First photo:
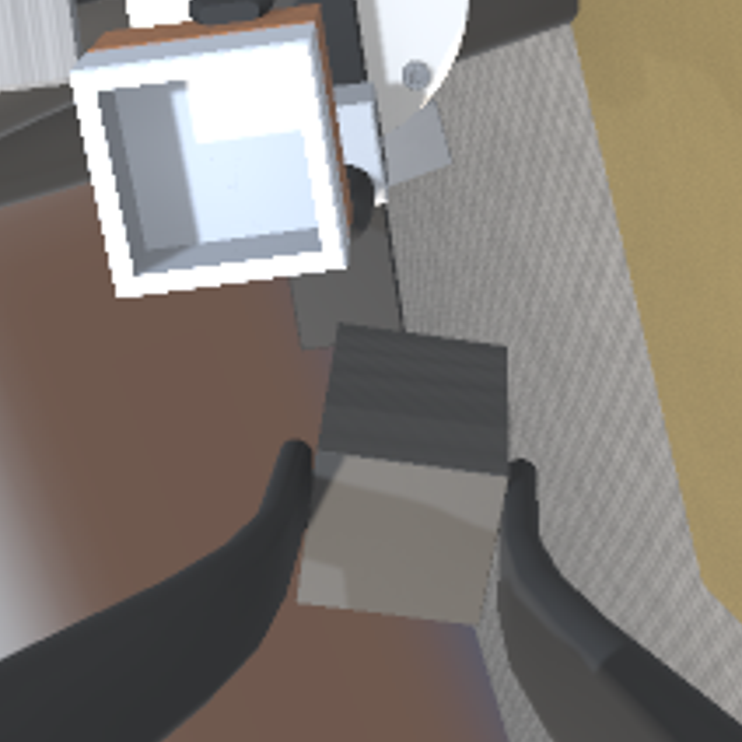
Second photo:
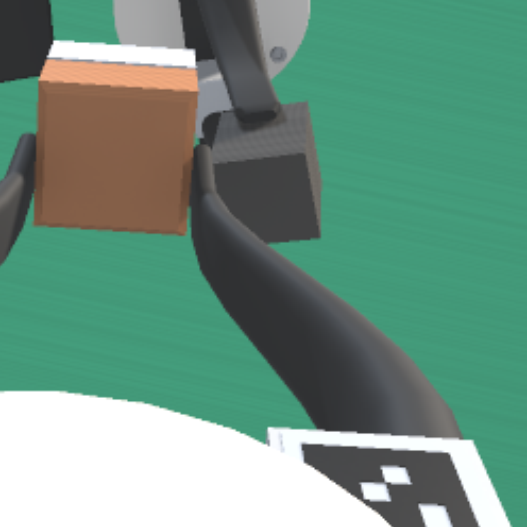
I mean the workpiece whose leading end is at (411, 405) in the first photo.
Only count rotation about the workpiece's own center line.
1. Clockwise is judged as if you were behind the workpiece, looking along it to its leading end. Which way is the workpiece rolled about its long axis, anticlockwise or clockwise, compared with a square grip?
clockwise
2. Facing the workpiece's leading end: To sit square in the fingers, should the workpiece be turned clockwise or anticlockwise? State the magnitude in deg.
clockwise, 4°
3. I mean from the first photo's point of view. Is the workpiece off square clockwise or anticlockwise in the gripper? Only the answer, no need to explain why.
clockwise
